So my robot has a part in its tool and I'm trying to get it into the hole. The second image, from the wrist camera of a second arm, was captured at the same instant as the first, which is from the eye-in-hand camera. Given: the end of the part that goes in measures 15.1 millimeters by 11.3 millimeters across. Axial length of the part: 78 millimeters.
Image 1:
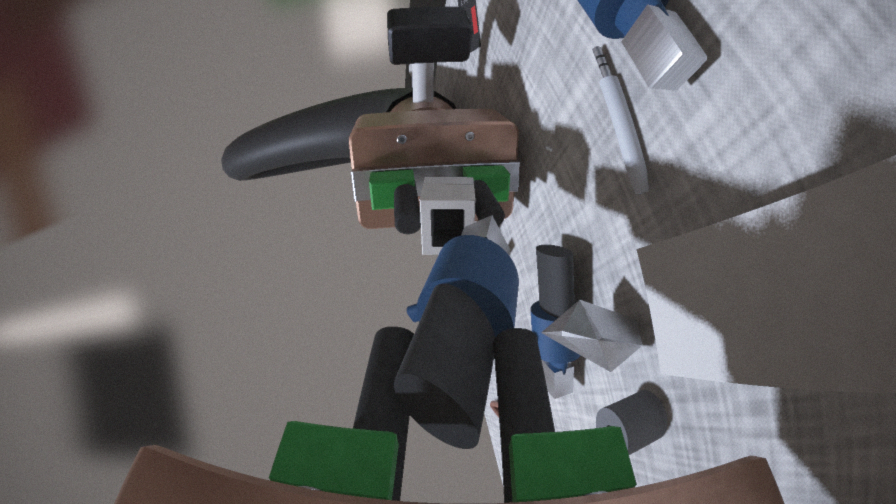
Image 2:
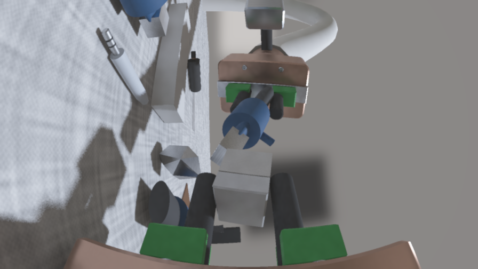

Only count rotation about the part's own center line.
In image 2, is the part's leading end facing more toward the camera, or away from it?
toward

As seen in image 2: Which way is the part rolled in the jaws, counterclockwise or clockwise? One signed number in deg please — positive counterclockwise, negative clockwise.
-30

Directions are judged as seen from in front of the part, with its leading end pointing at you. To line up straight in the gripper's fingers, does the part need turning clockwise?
no
